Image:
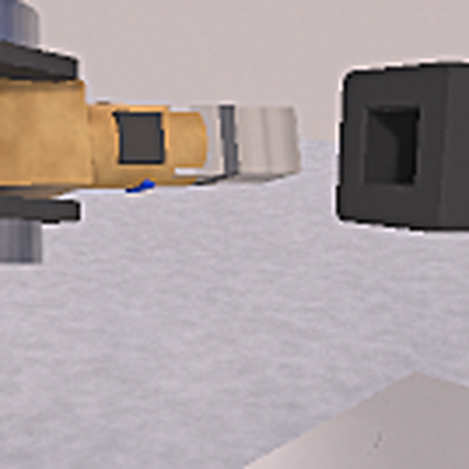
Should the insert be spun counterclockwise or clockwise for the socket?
Clockwise

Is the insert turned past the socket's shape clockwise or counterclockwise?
counterclockwise

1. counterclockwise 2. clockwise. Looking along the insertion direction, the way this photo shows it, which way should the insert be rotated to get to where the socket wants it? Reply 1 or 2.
2

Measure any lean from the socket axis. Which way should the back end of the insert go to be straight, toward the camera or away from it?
Away from the camera, by 2°.

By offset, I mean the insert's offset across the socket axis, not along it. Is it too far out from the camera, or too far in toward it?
Too far out from the camera, 6.7 mm.
